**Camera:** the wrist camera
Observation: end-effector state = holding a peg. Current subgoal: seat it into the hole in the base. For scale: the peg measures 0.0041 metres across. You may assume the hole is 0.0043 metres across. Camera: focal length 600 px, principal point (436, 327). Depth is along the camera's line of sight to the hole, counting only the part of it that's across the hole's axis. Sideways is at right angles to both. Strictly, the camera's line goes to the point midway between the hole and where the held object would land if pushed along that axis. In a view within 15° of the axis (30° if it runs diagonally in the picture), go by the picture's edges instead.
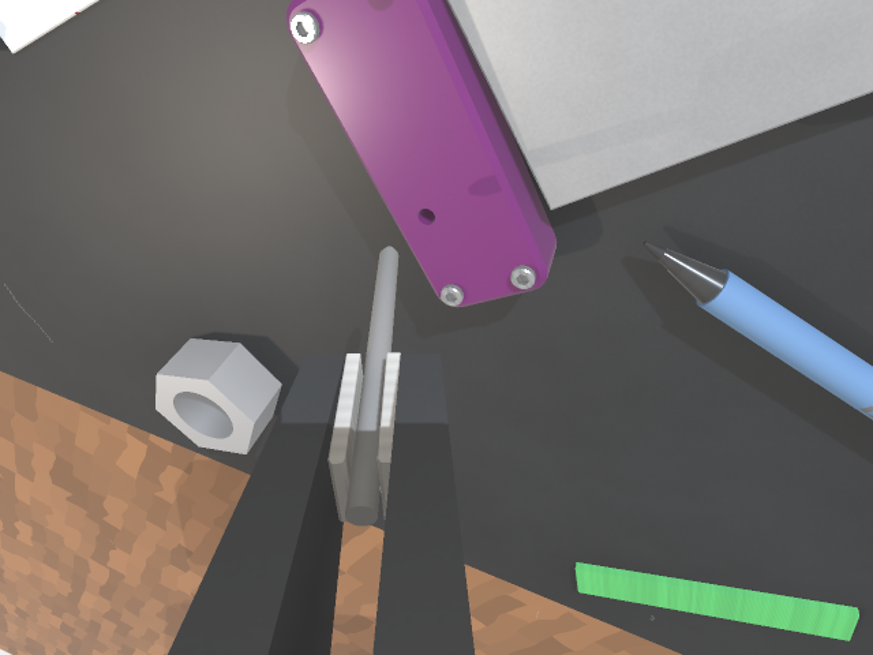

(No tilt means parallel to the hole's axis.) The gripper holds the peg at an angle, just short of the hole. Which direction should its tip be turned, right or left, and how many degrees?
Right, 14 degrees

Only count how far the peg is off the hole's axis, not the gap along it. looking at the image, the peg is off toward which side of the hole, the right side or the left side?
the left side

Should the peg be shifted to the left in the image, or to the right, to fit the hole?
It should be shifted to the right.

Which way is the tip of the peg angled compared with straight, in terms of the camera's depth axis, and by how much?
Away from the camera, 12°
